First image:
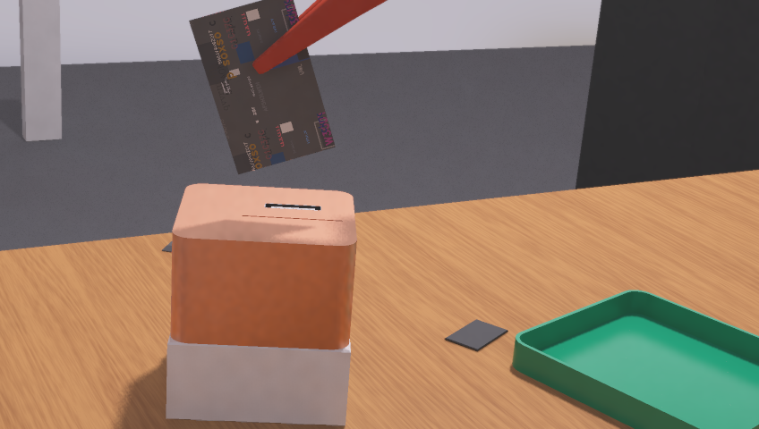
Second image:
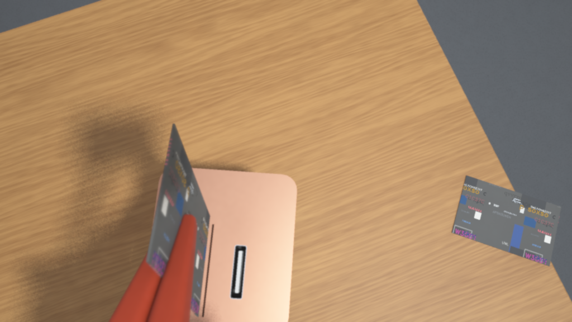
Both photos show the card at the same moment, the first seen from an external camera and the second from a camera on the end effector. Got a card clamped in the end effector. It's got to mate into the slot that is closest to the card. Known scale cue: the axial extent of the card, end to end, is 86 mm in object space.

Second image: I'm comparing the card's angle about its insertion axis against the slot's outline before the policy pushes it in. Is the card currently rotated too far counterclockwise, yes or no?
Yes.

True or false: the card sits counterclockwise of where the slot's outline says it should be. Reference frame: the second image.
True.

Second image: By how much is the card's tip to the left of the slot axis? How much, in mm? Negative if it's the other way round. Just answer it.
-3.7

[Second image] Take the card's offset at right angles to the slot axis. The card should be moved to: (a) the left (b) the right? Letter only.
a

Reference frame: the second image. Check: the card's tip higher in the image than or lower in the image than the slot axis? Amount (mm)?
Higher, 4.4 mm

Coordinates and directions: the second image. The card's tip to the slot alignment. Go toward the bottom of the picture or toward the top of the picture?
Down

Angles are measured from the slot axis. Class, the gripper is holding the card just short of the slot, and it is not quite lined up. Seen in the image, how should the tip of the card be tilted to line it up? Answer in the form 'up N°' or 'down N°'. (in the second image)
up 19°

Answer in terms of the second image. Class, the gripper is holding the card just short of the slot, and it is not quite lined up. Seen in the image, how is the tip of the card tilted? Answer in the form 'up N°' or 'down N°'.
down 19°

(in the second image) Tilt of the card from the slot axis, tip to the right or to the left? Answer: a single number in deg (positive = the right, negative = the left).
0

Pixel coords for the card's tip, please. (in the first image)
(286, 160)

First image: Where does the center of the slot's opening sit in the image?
(292, 218)

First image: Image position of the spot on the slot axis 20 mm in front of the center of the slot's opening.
(294, 183)

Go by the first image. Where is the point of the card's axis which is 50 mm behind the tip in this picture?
(260, 72)

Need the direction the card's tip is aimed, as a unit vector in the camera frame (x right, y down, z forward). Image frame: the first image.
[0.25, 0.90, 0.36]

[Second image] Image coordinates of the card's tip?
(204, 263)

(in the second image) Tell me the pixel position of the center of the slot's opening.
(208, 269)

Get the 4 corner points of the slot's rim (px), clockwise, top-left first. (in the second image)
(212, 225), (213, 226), (204, 315), (202, 315)

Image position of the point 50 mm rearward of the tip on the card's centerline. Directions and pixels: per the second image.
(183, 225)

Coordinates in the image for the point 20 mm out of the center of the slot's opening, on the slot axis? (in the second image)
(201, 270)

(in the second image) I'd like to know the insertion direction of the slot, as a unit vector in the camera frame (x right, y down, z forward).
[0.00, 0.23, 0.97]

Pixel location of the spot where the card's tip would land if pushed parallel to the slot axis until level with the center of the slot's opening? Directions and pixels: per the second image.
(214, 261)

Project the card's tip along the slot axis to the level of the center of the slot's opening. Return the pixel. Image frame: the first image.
(284, 215)

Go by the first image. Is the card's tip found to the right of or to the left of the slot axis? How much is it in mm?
Left, 4.6 mm

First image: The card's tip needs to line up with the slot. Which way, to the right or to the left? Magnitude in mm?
Right, 4.6 mm
